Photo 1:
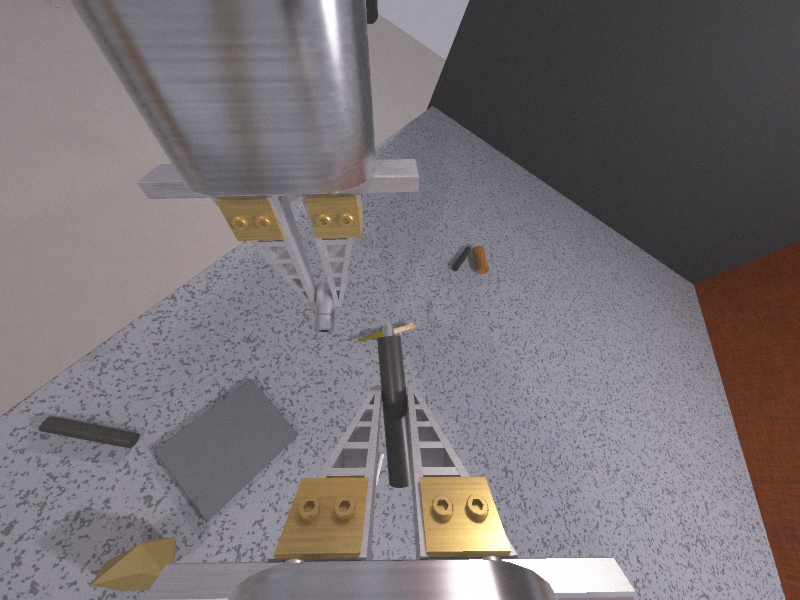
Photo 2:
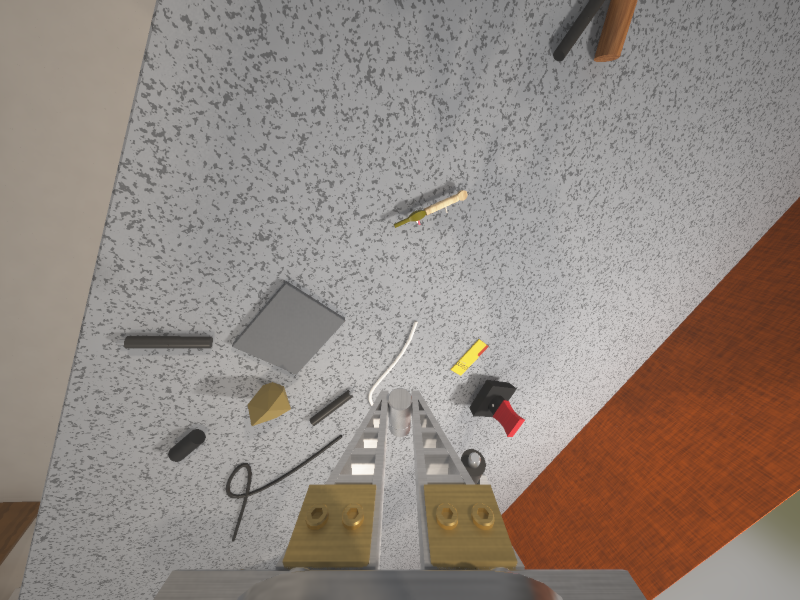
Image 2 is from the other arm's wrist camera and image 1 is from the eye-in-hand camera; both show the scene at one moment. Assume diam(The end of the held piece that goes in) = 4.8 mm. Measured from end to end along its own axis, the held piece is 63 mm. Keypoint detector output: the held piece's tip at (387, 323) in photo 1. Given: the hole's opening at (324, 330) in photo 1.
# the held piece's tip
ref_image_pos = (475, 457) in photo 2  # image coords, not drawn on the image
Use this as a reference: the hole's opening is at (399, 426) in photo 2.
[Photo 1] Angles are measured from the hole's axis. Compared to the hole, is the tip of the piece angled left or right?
Left.
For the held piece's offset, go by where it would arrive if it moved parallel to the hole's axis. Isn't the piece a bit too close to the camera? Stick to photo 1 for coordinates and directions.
Yes
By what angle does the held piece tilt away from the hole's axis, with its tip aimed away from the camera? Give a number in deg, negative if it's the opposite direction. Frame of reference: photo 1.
-4
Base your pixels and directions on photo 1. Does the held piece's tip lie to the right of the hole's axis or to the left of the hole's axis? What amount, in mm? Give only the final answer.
Right, 29.2 mm
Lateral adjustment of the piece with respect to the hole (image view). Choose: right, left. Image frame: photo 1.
Left
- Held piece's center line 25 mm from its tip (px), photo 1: (392, 381)
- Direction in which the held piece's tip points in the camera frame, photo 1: [-0.10, -0.97, 0.22]
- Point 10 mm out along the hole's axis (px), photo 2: (399, 436)
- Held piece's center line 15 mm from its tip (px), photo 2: (470, 467)
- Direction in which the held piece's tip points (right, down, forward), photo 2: [-0.06, -0.72, -0.69]
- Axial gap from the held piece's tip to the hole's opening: 0.3 mm
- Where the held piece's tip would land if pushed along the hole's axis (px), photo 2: (475, 457)
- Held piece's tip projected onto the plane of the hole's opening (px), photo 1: (387, 322)
